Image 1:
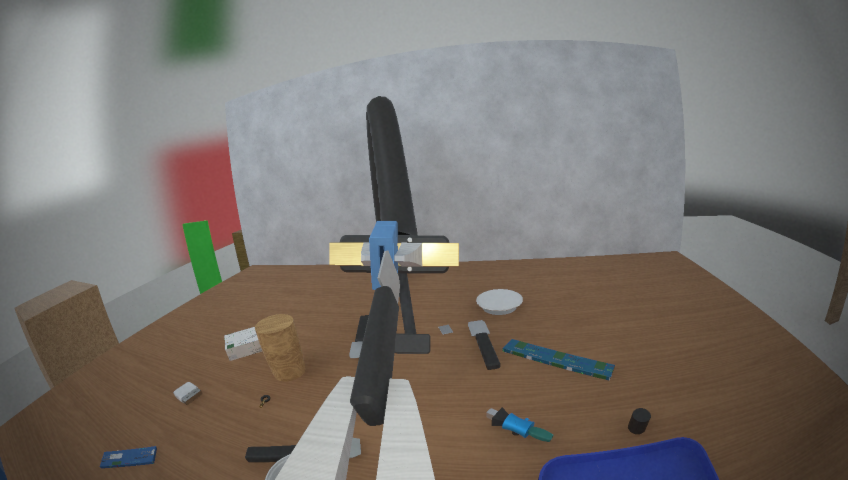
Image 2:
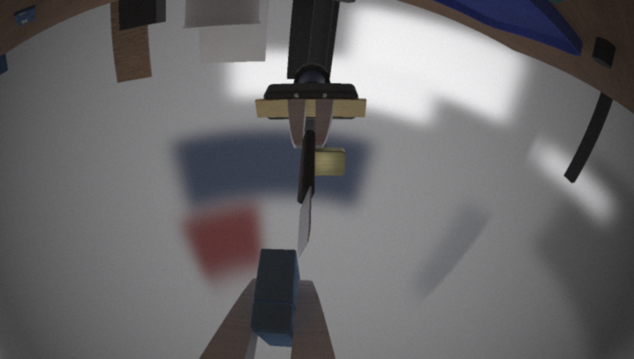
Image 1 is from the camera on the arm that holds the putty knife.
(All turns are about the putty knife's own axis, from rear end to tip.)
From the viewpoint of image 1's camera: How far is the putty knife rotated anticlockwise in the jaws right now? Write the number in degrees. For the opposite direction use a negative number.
18
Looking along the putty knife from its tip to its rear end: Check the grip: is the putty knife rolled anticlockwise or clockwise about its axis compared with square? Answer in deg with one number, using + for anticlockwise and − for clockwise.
-18
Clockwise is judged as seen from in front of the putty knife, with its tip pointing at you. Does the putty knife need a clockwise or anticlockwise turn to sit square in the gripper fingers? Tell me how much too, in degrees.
18° anticlockwise
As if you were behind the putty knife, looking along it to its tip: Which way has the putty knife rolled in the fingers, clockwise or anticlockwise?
anticlockwise
